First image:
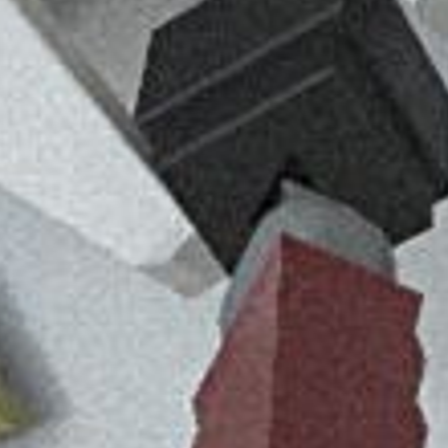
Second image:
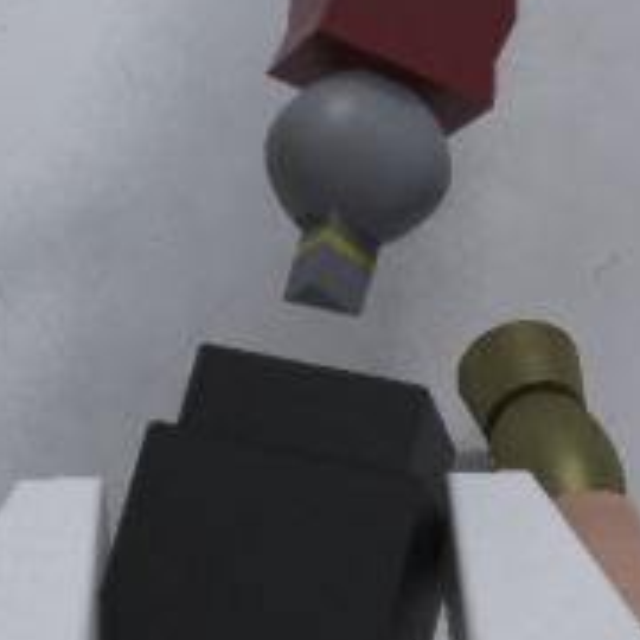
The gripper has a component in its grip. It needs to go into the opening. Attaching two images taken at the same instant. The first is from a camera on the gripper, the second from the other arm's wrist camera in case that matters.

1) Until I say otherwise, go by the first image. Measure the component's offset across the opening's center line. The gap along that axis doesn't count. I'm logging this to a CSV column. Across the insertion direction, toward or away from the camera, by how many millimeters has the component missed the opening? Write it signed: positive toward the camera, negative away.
2.7
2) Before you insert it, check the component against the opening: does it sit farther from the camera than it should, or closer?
Closer
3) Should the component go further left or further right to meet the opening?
left
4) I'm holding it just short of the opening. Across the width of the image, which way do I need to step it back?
To the left.
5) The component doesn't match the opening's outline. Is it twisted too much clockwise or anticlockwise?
anticlockwise
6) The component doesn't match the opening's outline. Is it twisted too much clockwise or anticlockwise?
anticlockwise
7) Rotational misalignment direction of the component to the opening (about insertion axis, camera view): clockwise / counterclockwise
counterclockwise
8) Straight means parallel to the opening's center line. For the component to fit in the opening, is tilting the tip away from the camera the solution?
Yes
